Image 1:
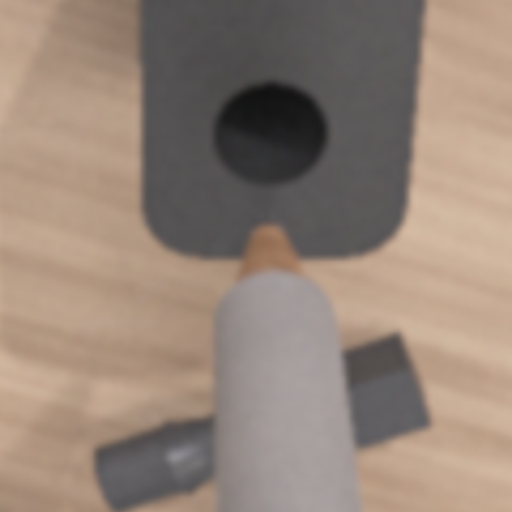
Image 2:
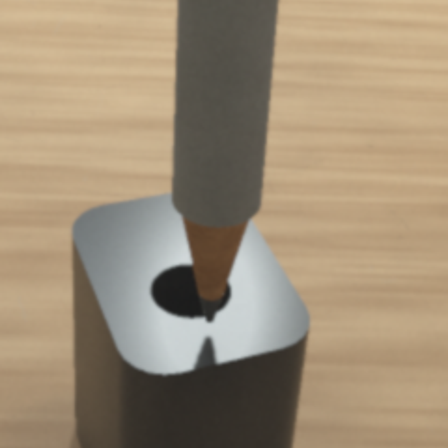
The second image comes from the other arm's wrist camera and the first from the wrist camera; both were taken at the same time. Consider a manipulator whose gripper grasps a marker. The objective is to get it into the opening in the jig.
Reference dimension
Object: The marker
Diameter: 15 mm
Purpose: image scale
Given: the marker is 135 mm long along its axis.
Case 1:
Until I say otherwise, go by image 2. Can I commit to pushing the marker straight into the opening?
No. Shift the marker 0.004 m left and 0.010 m away from the camera. Then guide it straight in.
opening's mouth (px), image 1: (270, 134)
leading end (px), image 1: (266, 214)
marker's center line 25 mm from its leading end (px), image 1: (273, 313)
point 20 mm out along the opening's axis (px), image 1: (279, 206)
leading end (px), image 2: (209, 320)
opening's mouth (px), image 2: (191, 290)
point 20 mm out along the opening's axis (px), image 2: (195, 206)
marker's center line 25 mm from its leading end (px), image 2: (216, 210)
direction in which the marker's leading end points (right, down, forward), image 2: [-0.06, 0.84, 0.54]
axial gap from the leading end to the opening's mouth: 0.002 m
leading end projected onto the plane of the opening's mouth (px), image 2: (209, 329)
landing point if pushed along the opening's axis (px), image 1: (265, 206)

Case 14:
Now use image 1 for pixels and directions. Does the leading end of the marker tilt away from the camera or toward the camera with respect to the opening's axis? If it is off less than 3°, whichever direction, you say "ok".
ok
